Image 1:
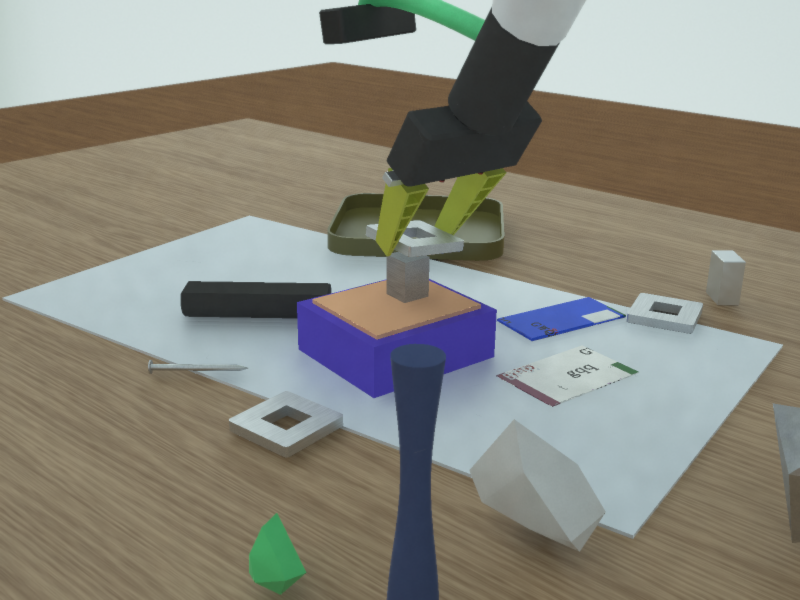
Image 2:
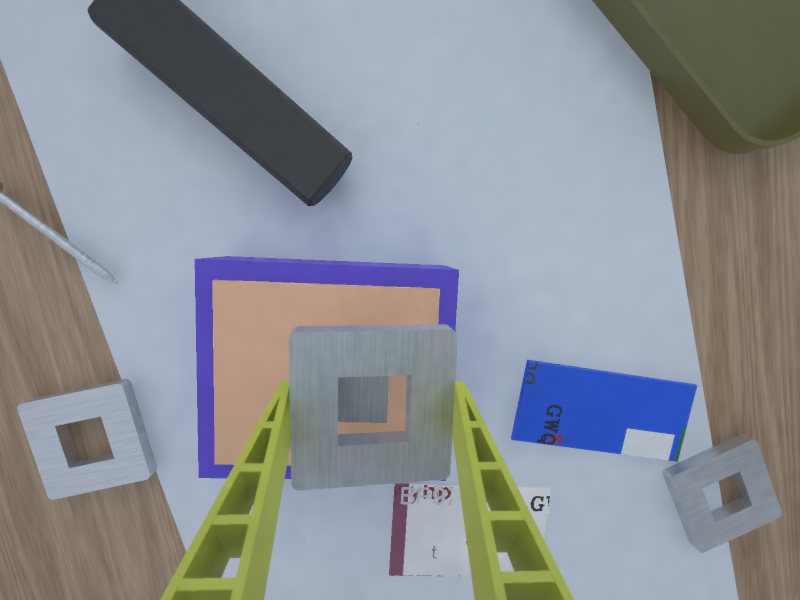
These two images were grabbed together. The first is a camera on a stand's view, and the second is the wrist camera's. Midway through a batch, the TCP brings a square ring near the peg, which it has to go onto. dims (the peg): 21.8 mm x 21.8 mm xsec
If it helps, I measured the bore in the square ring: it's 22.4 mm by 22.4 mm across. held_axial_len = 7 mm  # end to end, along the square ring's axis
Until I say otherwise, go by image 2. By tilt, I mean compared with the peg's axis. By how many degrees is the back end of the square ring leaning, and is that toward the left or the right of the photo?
7°, toward the right.
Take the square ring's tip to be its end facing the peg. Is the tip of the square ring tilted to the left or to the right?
The tip is tilted to the left.
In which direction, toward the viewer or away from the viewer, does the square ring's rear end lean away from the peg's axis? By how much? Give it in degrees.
3° away
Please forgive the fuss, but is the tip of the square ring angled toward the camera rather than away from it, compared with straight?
Yes
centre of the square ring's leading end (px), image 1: (413, 242)
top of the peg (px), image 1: (408, 255)
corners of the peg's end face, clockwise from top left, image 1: (386, 254), (410, 248), (429, 256), (405, 262)
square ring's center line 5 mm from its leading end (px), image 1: (414, 236)
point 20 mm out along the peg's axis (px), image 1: (408, 228)
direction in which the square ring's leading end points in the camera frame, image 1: [-0.13, 0.93, 0.34]
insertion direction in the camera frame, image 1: [-0.01, 0.93, 0.38]
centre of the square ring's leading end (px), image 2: (372, 400)
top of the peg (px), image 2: (356, 392)
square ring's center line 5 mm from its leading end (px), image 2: (373, 407)
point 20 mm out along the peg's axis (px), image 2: (353, 415)
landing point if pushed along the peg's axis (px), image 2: (372, 391)
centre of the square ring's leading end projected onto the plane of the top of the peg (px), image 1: (413, 254)
